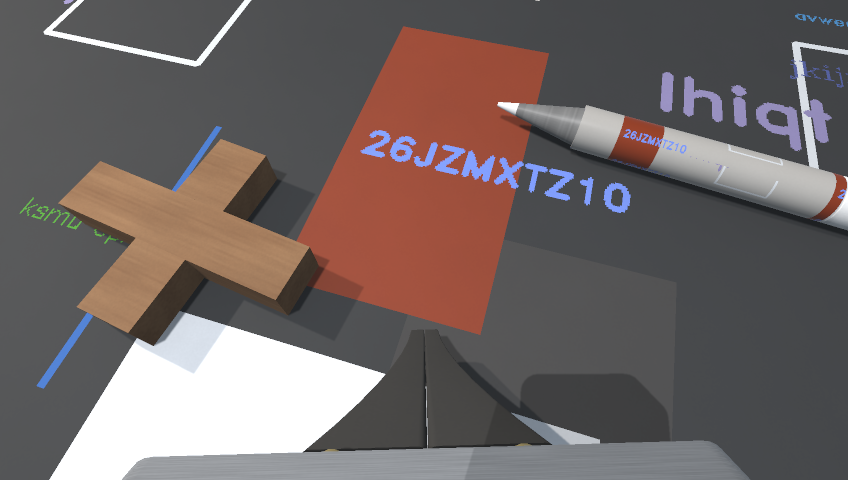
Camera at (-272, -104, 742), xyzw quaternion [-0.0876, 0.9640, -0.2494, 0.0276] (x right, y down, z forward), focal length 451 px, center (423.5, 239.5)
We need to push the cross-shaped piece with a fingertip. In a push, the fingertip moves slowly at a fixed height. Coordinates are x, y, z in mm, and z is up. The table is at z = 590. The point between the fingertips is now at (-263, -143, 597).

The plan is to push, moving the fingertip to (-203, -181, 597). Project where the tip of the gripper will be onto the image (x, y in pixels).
(286, 222)

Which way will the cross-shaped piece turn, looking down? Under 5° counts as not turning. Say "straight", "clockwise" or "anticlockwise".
anticlockwise
